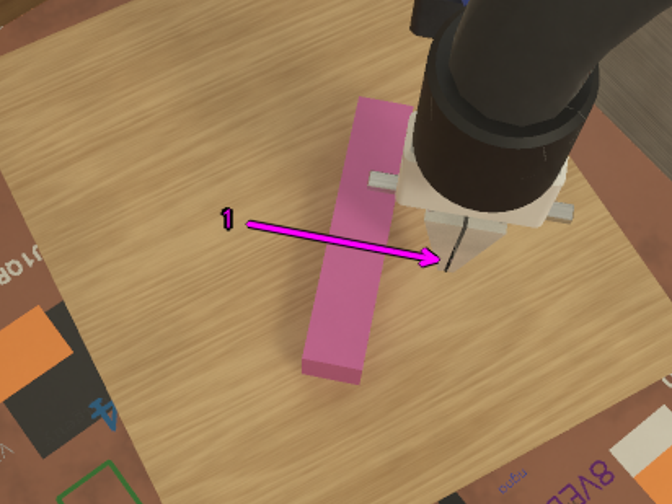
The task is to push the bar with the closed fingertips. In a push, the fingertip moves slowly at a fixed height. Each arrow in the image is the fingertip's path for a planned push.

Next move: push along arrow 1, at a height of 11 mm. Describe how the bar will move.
It slides, and turns counterclockwise by about 35° (seen from above).
